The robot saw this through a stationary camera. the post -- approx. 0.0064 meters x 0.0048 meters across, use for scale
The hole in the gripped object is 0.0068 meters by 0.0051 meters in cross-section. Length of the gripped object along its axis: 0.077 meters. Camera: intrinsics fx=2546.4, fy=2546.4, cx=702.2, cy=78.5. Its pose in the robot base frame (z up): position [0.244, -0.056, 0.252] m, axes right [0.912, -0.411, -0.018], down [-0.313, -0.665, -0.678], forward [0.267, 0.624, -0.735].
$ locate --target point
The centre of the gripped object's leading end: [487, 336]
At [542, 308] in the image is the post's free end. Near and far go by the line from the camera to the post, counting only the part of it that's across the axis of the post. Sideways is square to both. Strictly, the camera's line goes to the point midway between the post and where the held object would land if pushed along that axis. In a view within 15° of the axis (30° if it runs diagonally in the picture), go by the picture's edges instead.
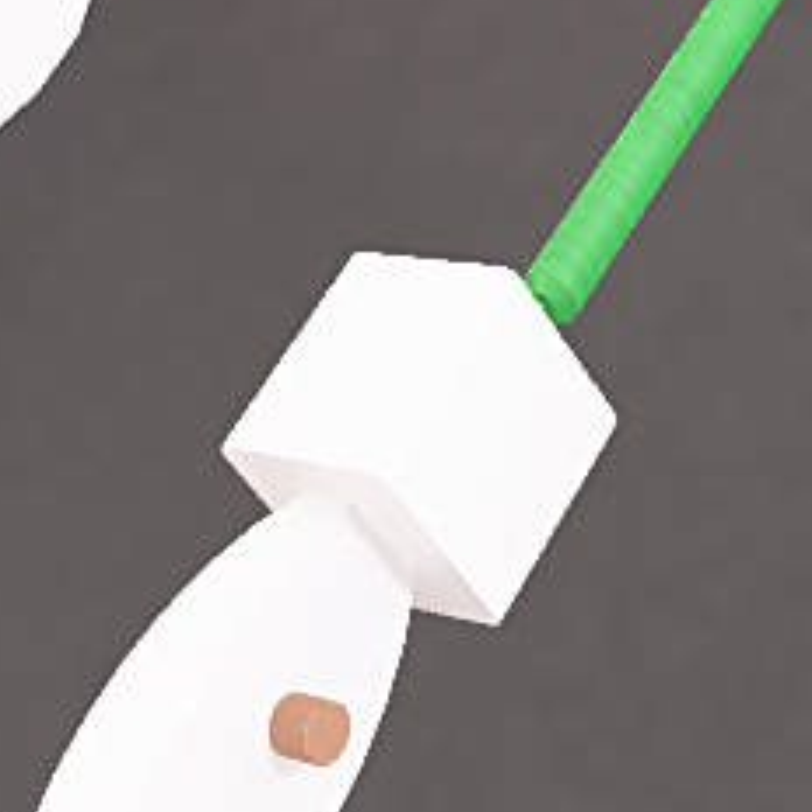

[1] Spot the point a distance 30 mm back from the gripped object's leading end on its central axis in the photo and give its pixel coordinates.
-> [266, 684]
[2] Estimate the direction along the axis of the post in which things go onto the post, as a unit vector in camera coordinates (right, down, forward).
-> [0.44, -0.67, 0.60]
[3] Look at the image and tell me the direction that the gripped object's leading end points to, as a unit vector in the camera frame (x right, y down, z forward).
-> [0.44, -0.71, 0.54]
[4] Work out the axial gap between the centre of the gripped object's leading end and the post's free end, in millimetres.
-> 12.1 mm
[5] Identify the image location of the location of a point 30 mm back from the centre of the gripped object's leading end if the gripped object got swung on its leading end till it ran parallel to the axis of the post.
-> [263, 668]
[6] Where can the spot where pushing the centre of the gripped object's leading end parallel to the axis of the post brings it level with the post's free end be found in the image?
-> [565, 219]
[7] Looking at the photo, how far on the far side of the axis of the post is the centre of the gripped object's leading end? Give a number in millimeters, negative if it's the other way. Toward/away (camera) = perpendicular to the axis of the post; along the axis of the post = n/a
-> -12.8
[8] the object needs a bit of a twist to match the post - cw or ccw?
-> cw
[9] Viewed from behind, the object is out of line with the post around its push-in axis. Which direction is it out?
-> Counterclockwise
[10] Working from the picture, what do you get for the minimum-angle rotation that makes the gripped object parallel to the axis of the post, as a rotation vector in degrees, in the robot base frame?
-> [-3, 3, 0]
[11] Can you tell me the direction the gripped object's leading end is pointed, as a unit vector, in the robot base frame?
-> [0.77, 0.63, 0.08]
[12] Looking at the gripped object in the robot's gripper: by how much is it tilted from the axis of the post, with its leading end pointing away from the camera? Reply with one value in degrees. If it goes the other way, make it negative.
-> -4.3
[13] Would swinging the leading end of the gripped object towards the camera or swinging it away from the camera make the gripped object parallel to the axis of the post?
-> Away
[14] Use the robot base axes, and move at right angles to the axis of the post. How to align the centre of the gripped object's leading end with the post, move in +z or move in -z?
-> -z
